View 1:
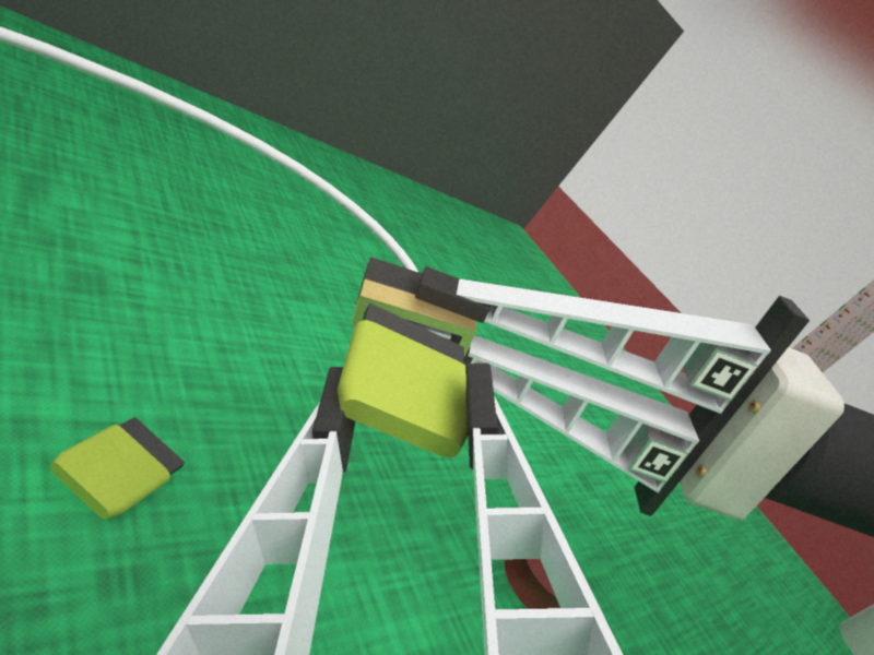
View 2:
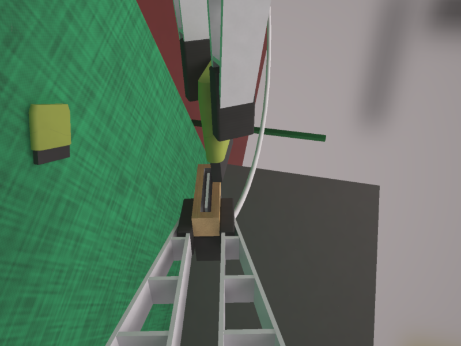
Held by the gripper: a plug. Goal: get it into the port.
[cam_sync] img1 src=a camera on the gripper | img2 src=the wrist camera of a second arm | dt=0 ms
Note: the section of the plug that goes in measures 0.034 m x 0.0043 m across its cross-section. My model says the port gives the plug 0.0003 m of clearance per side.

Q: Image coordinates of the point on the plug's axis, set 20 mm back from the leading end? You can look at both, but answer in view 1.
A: (409, 368)

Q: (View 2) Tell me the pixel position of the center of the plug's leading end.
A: (223, 160)

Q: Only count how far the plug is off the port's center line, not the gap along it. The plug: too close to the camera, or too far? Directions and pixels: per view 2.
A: Too far

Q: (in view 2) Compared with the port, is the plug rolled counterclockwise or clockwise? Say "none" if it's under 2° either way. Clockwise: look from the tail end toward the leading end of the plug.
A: clockwise

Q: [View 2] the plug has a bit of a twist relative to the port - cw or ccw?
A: cw

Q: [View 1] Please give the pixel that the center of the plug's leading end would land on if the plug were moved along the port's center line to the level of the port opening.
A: (416, 306)

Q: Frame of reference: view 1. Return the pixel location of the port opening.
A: (414, 328)

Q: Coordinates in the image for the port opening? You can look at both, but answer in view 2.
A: (207, 188)

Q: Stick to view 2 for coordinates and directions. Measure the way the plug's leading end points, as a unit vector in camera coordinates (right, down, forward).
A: [0.07, 0.81, 0.58]

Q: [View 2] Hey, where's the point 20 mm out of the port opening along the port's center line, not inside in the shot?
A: (204, 155)

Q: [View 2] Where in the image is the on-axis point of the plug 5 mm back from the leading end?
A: (222, 152)

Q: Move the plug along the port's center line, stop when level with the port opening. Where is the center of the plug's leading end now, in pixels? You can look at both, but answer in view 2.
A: (224, 185)

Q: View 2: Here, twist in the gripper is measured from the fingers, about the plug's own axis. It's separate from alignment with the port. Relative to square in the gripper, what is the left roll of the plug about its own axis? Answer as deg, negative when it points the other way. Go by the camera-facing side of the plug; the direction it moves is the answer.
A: 31

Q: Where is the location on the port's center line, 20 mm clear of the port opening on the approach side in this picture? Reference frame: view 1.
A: (411, 361)

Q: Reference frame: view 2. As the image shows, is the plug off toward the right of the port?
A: Yes

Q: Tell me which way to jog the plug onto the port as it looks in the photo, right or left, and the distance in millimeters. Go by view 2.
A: Left, 8.8 millimeters

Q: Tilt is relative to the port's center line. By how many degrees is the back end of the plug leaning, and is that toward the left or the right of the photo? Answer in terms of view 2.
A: 3°, toward the left.

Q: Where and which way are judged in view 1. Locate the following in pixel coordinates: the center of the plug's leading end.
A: (414, 329)

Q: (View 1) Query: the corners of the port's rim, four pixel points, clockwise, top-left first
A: (368, 307), (462, 336), (457, 347), (364, 319)
